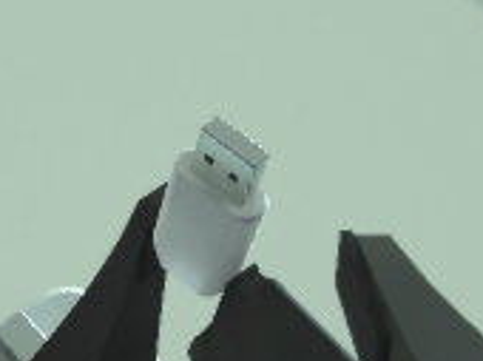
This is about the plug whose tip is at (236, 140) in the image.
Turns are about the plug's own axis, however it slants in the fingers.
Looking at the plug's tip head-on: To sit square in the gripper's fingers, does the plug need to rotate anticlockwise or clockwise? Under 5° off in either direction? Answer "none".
Clockwise
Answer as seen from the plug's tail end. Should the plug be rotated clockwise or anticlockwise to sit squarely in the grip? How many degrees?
8° anticlockwise
